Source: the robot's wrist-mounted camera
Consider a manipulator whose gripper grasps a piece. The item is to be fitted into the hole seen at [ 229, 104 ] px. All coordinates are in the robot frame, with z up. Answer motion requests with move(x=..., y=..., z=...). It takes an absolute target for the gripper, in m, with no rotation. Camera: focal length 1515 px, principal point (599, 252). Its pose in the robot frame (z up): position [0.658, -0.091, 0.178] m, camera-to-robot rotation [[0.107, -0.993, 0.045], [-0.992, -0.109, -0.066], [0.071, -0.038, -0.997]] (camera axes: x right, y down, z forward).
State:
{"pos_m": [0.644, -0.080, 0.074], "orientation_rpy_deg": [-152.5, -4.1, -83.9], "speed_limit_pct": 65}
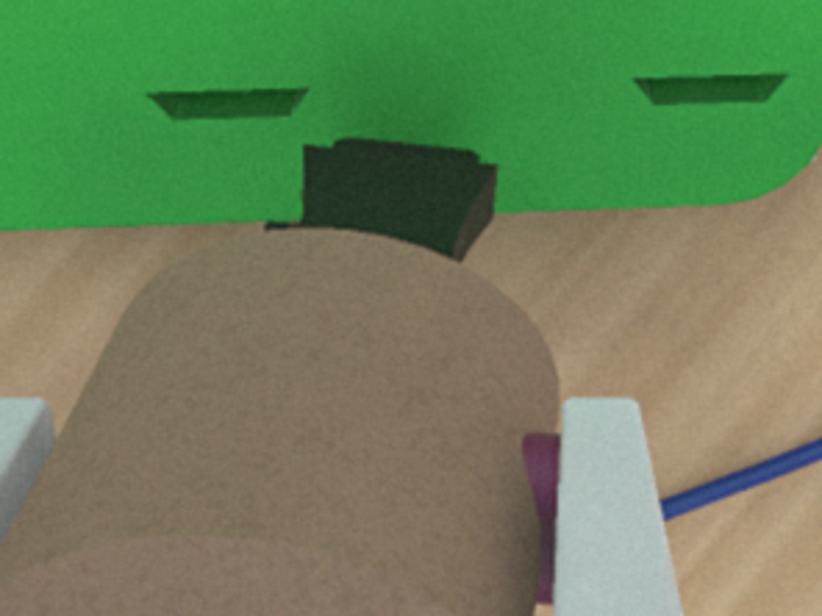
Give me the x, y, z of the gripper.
[0.644, -0.080, 0.074]
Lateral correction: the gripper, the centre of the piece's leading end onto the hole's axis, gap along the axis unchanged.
move(x=0.646, y=-0.061, z=0.077)
